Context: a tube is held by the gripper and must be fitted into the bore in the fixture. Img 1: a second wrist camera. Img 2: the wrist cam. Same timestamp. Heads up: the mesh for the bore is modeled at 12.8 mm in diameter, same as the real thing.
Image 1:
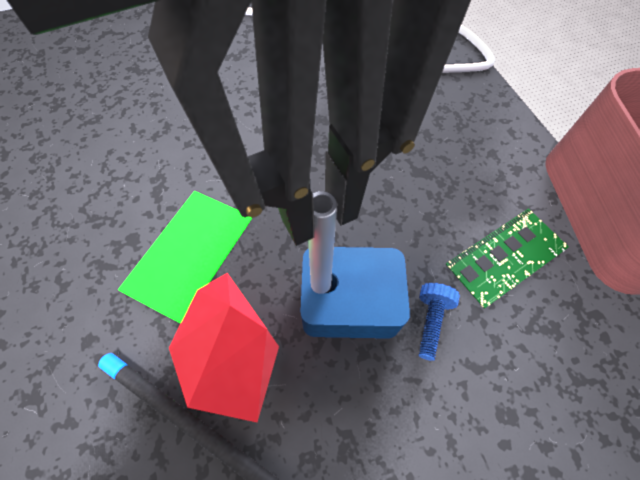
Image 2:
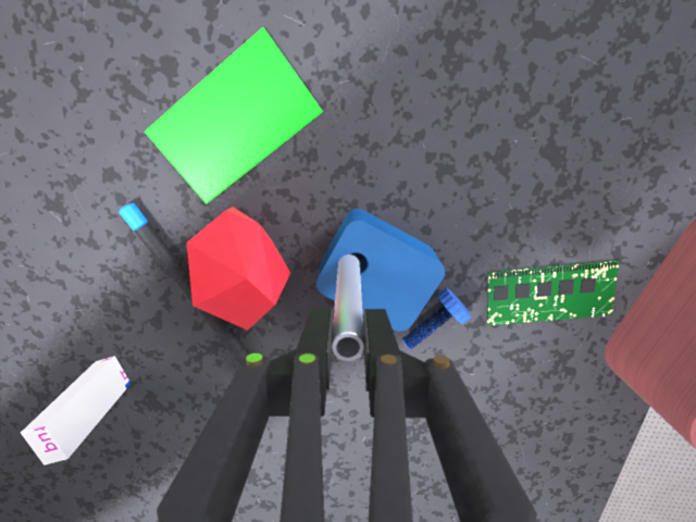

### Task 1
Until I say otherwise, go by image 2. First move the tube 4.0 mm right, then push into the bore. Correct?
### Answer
Yes. It's already straight, so go ahead.
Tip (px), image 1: (320, 284)
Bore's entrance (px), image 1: (327, 282)
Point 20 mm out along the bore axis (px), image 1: (327, 269)
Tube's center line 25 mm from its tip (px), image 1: (321, 267)
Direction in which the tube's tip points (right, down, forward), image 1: [0.00, 0.44, 0.90]
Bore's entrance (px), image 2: (356, 264)
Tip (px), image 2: (348, 264)
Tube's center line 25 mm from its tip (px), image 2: (348, 281)
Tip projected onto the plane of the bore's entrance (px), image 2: (348, 263)
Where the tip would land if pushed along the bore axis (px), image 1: (320, 284)

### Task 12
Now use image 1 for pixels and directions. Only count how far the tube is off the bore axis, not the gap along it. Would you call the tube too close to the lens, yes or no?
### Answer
Yes

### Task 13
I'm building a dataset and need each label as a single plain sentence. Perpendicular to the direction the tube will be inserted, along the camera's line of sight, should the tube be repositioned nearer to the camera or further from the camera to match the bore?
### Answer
It should be repositioned further from the camera.
